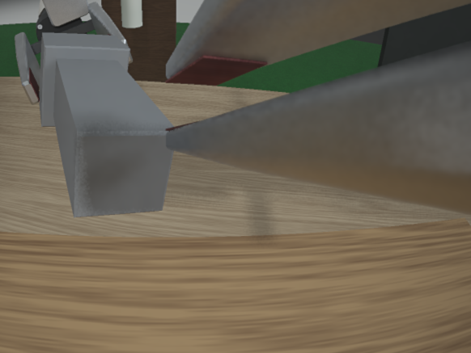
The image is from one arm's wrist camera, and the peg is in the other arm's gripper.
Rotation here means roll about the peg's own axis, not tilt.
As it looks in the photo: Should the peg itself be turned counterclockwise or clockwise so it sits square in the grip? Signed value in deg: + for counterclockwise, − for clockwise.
25.8
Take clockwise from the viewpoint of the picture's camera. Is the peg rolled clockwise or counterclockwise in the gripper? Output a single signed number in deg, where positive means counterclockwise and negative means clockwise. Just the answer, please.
-25.8
